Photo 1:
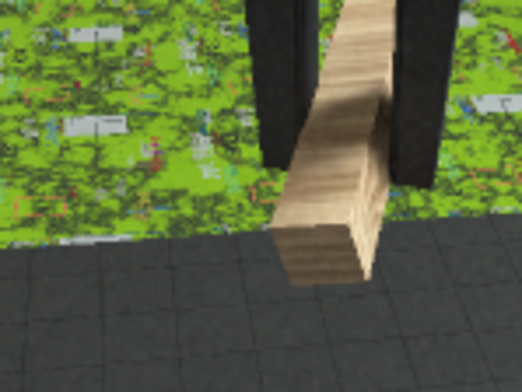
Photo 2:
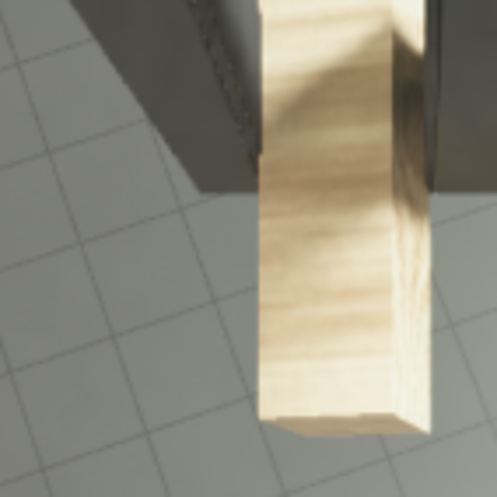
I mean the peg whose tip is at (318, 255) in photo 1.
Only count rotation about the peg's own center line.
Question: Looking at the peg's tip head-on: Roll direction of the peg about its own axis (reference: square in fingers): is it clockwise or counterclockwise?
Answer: counterclockwise

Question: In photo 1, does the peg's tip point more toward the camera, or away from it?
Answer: toward

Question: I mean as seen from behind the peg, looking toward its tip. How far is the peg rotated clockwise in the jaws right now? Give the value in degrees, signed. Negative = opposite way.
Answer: +15

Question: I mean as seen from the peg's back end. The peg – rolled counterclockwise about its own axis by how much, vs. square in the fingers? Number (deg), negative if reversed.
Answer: -15
